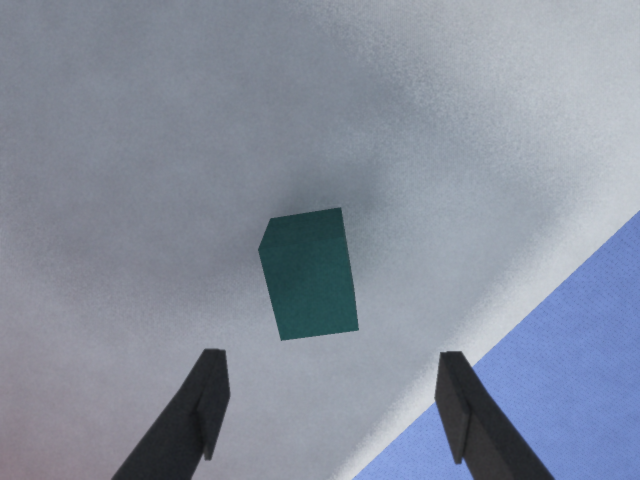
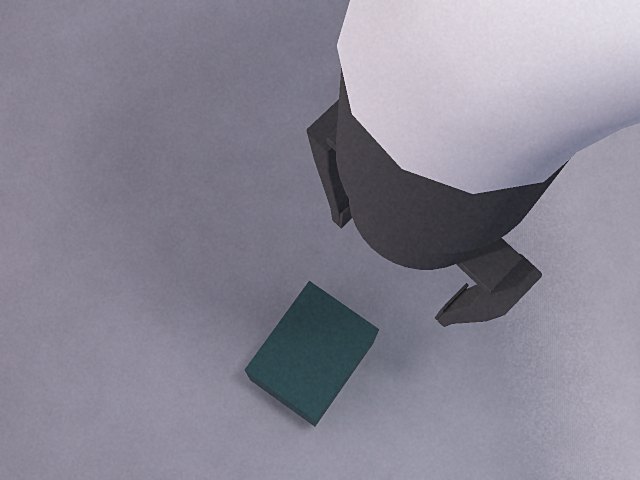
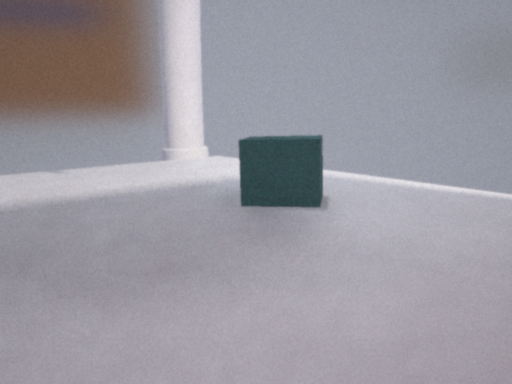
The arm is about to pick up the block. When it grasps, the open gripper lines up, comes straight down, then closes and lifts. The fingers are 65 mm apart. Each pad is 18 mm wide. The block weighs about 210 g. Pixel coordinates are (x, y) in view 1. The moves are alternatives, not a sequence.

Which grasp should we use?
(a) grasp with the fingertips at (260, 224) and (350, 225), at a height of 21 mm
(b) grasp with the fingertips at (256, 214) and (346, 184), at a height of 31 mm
(a)
